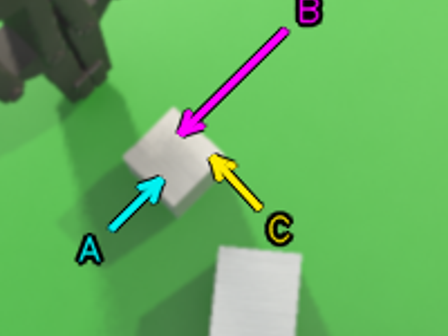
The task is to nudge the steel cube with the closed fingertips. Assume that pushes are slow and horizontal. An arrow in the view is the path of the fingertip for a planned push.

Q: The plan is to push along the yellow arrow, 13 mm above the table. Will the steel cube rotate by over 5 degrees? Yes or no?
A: Yes
